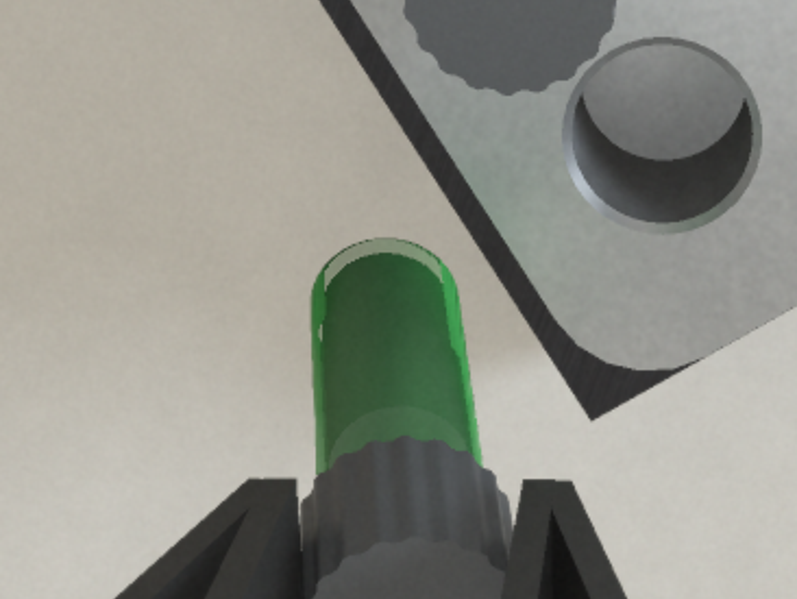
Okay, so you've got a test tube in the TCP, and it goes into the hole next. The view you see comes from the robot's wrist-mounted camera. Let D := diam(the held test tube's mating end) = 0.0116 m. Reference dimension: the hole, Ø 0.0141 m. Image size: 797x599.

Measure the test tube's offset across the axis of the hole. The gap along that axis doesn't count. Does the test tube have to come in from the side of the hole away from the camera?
Yes
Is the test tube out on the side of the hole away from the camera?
Yes
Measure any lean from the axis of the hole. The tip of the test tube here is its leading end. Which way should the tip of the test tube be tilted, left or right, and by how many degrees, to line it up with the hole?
Right, 10 degrees
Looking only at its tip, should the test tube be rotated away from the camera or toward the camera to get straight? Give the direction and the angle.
Away from the camera, 8°
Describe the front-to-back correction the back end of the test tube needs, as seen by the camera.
Leaning toward the camera
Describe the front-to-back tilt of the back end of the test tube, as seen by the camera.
Leaning away from the camera
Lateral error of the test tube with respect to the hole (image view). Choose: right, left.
Left
